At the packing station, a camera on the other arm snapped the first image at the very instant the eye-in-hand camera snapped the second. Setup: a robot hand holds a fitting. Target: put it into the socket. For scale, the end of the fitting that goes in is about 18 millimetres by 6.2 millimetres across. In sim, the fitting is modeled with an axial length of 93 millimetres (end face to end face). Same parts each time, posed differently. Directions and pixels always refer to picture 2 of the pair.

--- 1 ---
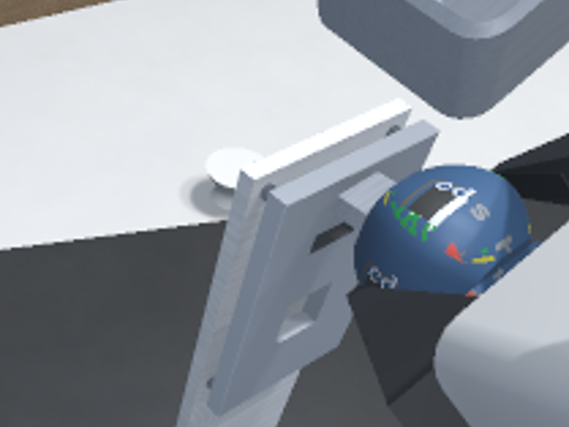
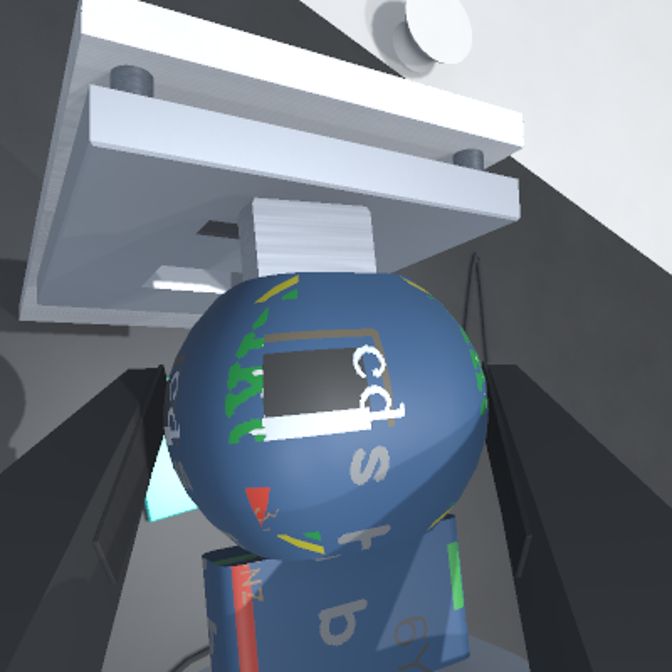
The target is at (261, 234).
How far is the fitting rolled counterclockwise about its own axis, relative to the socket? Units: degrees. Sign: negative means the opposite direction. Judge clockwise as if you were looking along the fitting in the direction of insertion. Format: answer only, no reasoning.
0.7
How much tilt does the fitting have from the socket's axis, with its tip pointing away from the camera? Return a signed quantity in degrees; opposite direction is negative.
-1.4
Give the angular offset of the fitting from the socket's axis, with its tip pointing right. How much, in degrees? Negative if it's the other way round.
-3.8
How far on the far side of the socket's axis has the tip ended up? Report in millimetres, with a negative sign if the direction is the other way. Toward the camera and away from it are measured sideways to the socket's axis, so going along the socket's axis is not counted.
-15
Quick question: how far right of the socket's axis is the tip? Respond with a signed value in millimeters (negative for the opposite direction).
7

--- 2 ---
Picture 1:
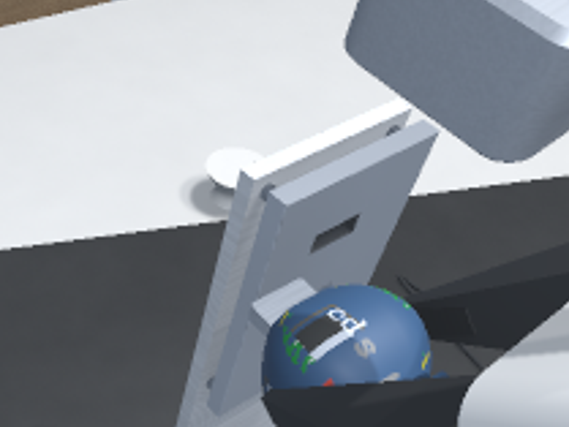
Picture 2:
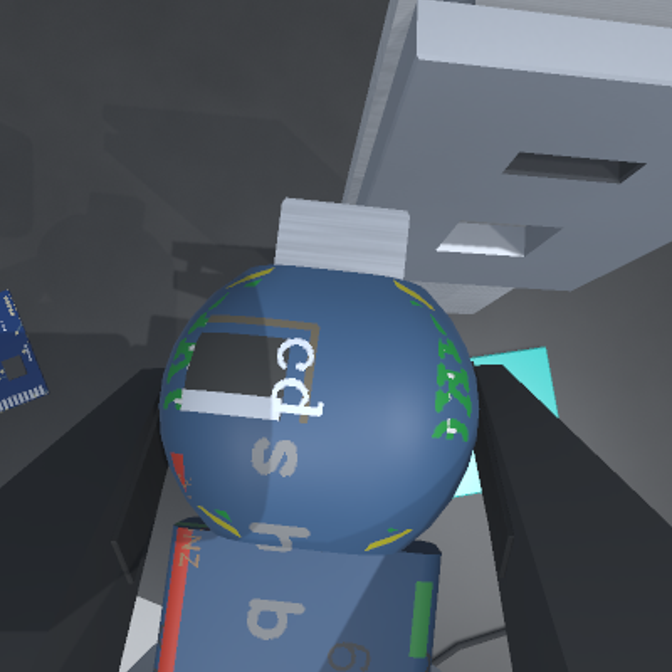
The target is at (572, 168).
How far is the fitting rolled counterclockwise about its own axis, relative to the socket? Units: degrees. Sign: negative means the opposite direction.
6.5
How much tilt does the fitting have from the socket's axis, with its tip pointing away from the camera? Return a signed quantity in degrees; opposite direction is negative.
1.0
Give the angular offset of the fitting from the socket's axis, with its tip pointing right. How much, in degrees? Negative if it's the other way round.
4.2
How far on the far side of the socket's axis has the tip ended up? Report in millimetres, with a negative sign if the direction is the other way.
-8
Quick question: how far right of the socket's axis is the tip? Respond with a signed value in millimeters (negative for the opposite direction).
-33

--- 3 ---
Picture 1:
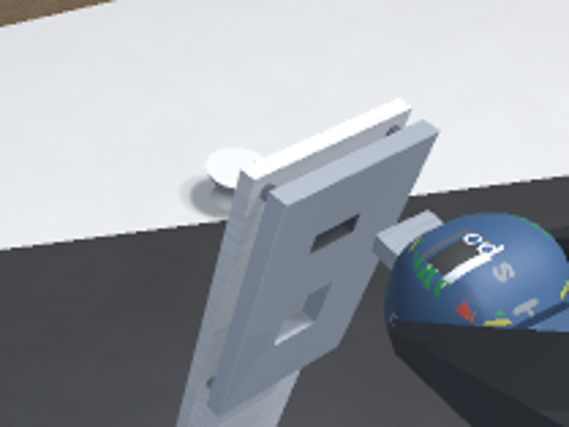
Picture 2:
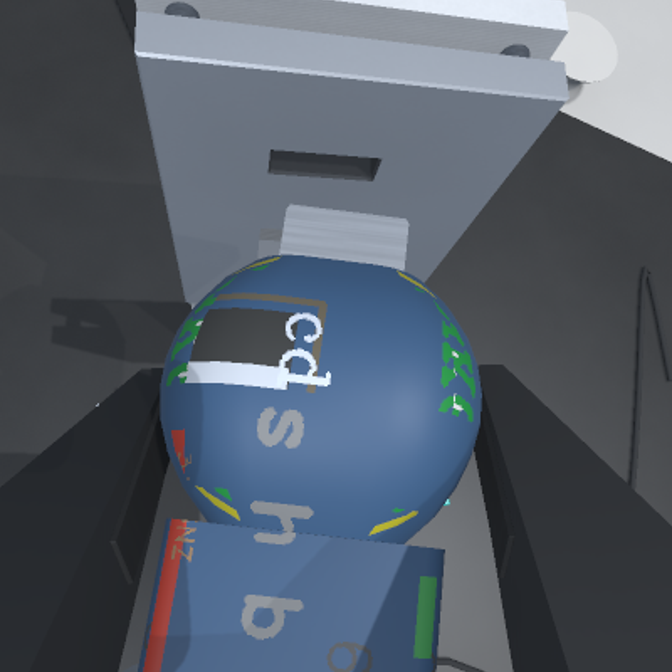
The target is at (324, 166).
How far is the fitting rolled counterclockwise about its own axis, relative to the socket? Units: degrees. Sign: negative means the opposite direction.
8.4
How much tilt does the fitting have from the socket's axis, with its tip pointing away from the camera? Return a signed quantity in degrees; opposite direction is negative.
1.6
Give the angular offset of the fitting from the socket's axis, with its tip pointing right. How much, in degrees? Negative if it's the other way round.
8.5
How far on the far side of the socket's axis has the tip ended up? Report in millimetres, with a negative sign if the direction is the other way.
-14
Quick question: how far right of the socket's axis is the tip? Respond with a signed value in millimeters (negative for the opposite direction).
4

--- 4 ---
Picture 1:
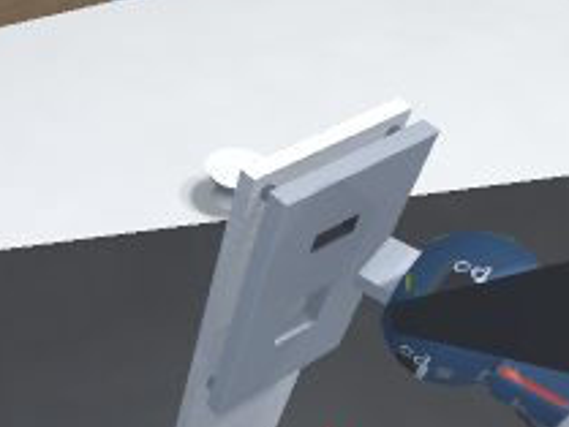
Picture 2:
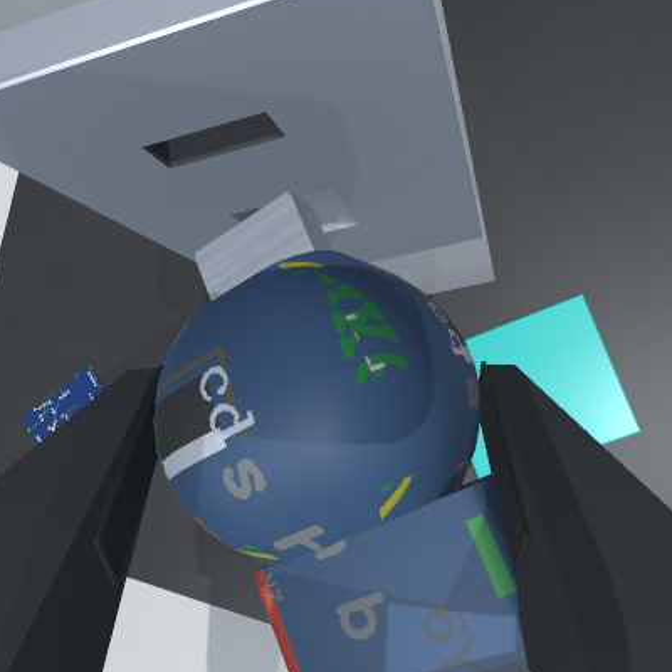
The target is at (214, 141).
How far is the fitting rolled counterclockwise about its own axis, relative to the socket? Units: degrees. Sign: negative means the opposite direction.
10.9
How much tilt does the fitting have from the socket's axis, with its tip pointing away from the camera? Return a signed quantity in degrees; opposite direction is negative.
5.5
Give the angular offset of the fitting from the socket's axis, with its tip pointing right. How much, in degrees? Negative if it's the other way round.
-13.1
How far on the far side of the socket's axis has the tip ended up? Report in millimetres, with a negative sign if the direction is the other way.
1
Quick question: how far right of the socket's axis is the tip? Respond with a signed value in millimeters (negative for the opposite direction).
4

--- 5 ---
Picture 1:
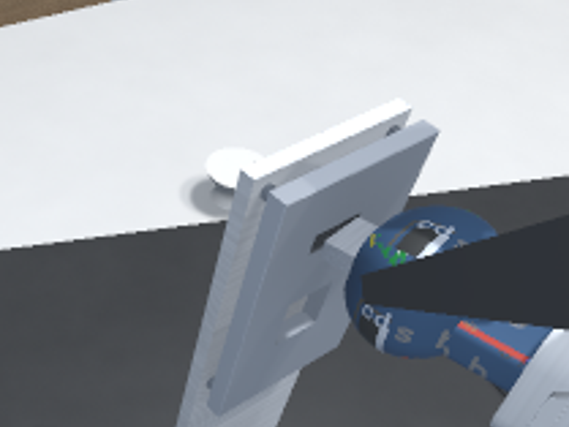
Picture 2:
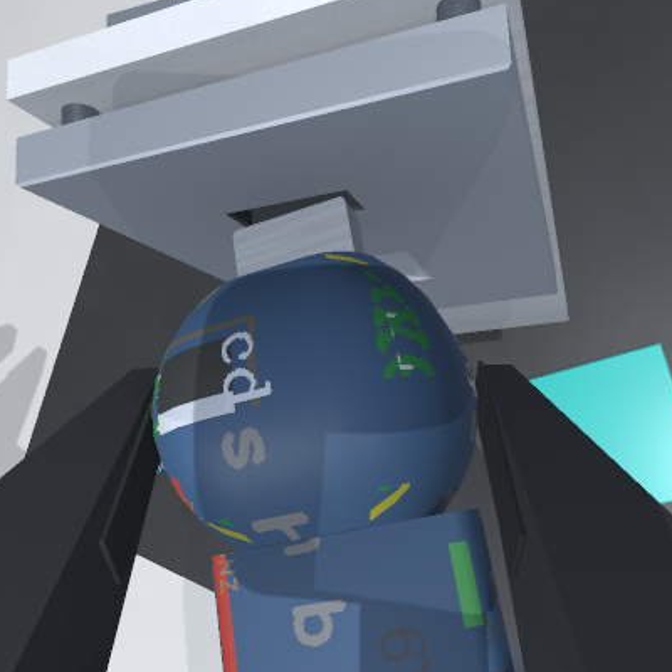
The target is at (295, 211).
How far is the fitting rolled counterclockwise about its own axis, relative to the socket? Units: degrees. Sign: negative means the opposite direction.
-2.2
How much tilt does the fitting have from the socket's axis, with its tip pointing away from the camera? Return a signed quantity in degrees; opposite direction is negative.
7.5
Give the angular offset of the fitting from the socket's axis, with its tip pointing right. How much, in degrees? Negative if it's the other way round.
-6.1
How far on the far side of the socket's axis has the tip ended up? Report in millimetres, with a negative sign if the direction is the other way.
0
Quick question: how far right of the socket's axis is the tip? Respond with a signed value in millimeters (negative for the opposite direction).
0

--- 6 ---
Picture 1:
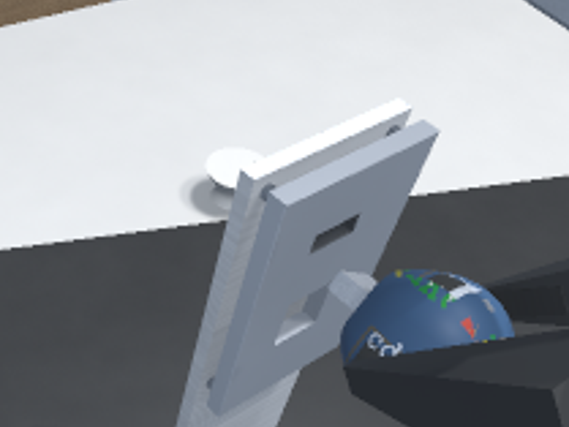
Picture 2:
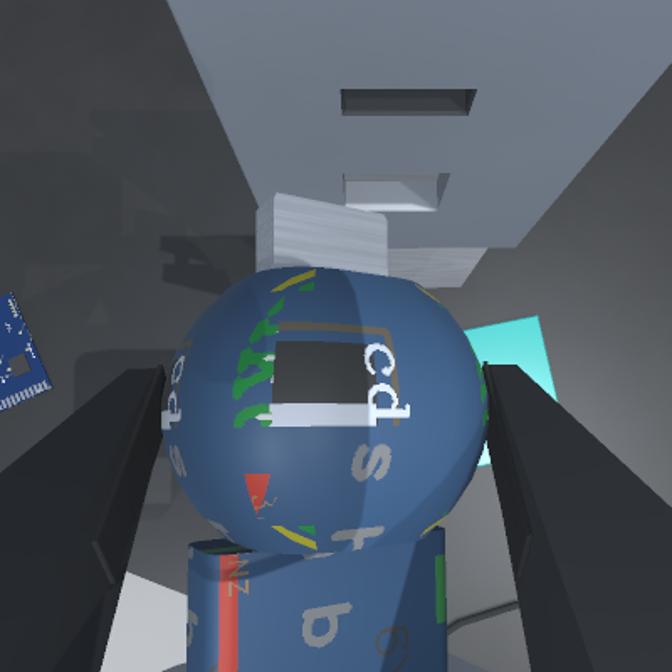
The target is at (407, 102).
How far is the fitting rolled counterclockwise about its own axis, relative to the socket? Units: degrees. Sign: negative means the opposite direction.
-31.3
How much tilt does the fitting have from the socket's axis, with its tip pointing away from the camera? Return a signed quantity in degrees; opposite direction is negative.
0.0
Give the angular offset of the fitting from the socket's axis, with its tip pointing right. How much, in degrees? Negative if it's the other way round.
0.0
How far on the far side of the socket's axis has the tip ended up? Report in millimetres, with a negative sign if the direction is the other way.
-1
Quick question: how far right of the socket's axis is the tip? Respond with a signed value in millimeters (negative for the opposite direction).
-12
